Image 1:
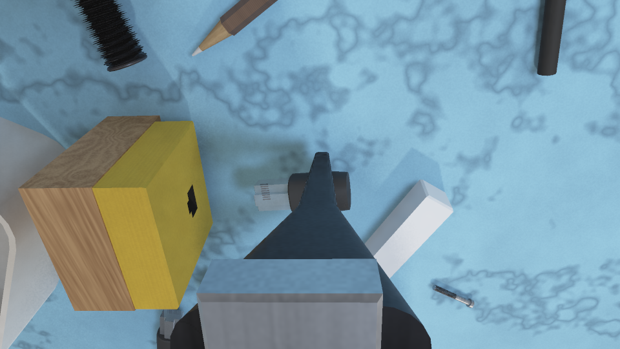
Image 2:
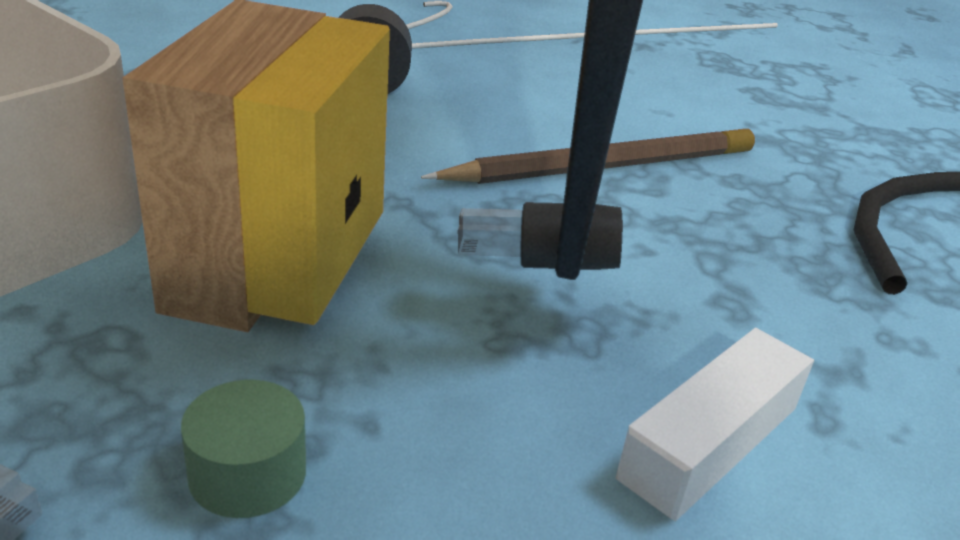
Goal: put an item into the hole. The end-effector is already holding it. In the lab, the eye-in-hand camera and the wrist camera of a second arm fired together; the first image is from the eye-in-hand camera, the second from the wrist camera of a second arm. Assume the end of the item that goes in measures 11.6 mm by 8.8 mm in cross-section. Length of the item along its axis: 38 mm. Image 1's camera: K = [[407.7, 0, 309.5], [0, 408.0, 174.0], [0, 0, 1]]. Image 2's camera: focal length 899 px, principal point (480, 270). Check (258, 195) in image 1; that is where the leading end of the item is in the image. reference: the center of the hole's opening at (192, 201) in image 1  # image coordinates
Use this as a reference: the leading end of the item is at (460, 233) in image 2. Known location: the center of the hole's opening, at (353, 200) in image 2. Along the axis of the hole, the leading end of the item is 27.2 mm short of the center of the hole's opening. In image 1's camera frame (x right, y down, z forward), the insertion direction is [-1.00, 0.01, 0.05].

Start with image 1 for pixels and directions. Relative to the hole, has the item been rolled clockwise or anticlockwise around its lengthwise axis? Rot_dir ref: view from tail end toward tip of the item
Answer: Clockwise

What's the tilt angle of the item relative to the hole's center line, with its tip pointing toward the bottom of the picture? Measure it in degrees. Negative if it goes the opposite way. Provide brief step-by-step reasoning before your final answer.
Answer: Tip at (258, 195)
30 mm back along its center line: (328, 191)
If it were straight, that would be at (329, 194)
The difference has a component of 2.6 px toward the top of the picture
At about 2.42 px/mm, that's 2.6 / 2.42 = 1.1 mm
Its tail end leans asin(1.1 / 30) = 2° that way, so its tip points toward the bottom of the picture
Final answer: 2

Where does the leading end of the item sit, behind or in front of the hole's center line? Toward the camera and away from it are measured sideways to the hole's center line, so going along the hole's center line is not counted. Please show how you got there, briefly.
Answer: Image 1: tip at (258, 195), hole at (192, 201)
Image 2: tip at (460, 233), hole at (353, 200)
Let g be the gap along the axis, d the offset away from image 1's camera, and s the offset downward in image 1
s ≈ -2.1 mm
In image 1 it looks 26.7 mm out along the axis: 0.95 g + 0.33 d = 26.7
In image 2 it looks 3.1 mm across the axis (down is positive): 1.0 d - 0.03 s = 3.1
Solving: g = 27.1 mm, d = 3.0 mm
Final answer: Behind

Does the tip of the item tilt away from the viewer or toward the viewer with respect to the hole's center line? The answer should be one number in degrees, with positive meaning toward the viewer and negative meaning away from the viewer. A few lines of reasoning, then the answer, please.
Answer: If it were straight, the item would be seen about 80° from end-on
It's seen about 71° from end-on
Its tail end leans 80 - 71 = 9° toward the viewer, so its tip points away from the viewer
Final answer: -9
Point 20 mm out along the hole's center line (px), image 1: (239, 200)
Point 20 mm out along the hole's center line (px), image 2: (432, 214)
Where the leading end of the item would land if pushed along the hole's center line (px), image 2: (353, 212)
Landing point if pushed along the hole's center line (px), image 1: (195, 195)
